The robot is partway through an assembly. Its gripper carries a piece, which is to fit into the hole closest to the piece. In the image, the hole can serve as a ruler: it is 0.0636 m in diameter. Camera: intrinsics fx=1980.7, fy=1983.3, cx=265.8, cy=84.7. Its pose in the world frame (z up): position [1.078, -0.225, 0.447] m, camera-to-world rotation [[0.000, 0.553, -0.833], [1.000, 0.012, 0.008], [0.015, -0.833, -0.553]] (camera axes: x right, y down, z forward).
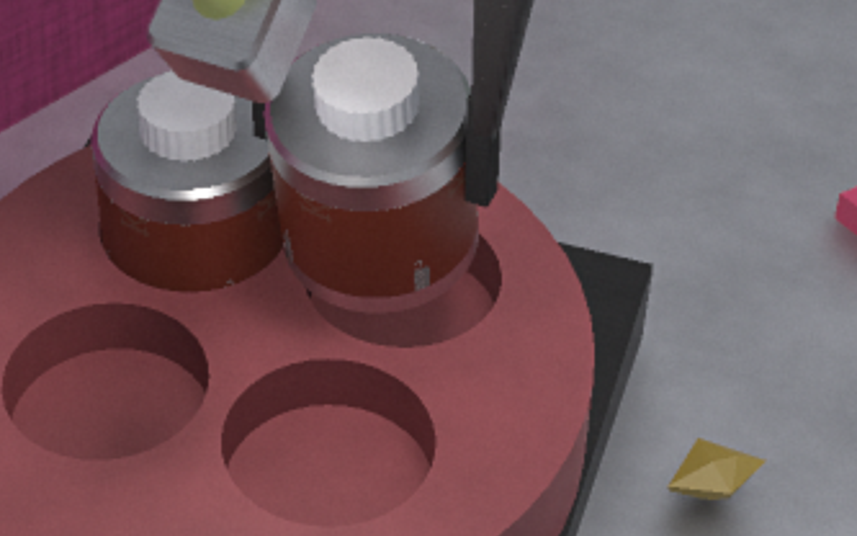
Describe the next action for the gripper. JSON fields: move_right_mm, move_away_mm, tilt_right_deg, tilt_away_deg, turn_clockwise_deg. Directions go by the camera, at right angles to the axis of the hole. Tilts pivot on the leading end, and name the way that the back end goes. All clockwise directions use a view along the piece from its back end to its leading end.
{"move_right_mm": 7.0, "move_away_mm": -1.5, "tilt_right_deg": 4, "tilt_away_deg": 7, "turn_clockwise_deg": 0}

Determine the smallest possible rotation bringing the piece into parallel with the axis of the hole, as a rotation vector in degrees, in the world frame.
[-4, -6, 0]

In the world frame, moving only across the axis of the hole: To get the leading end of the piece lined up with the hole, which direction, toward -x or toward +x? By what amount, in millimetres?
2 mm +x
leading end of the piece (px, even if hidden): [380, 238]
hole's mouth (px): [402, 274]
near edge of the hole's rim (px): [401, 347]
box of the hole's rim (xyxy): [303, 206, 500, 347]
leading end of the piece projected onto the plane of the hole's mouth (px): [380, 270]
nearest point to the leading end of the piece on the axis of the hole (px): [403, 242]
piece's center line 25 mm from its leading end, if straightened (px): [381, 180]
